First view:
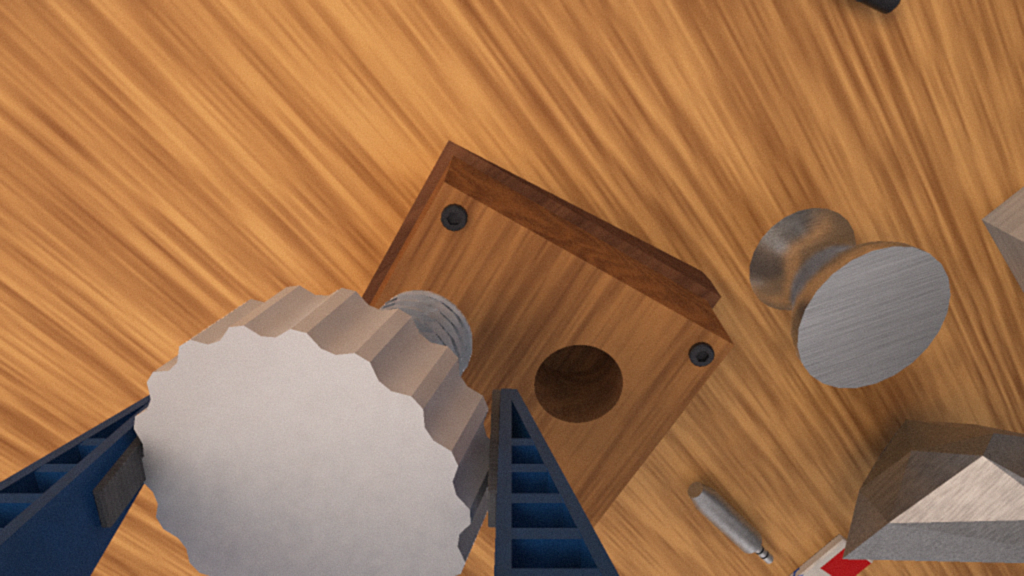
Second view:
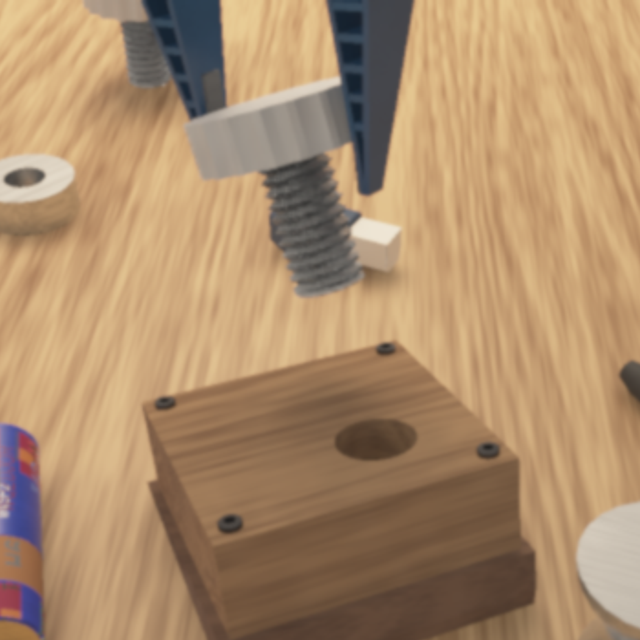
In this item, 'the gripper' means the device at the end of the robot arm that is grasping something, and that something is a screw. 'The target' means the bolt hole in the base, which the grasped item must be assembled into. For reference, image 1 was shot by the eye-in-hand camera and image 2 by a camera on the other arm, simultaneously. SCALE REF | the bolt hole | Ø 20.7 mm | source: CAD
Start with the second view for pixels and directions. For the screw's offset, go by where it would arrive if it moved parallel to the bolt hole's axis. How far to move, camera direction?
39.6 mm toward the camera.

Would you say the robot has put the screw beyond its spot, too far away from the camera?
Yes

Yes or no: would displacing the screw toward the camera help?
Yes

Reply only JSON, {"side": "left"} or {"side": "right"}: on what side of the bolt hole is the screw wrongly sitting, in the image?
{"side": "left"}

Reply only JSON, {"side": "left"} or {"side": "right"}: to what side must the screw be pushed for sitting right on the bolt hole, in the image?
{"side": "right"}

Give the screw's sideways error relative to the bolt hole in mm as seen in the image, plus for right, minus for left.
-7.9 mm

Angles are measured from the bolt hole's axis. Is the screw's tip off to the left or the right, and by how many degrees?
The right, 10°

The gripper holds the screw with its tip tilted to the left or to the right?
The tip is tilted to the right.

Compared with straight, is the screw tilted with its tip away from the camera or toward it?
It's tilted with its tip toward the camera.

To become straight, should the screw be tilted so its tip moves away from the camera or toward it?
It should be tilted so its tip moves away from the camera.
